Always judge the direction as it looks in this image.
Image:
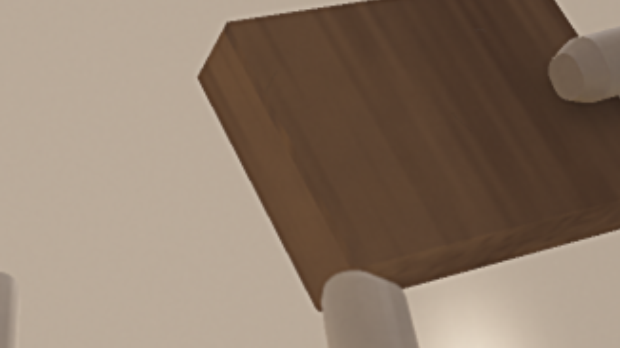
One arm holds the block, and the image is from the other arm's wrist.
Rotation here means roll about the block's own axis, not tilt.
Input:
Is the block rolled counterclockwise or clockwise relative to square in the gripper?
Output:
counterclockwise
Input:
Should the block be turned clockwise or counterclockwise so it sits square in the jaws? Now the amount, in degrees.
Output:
clockwise, 12°
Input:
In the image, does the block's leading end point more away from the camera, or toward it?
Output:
toward
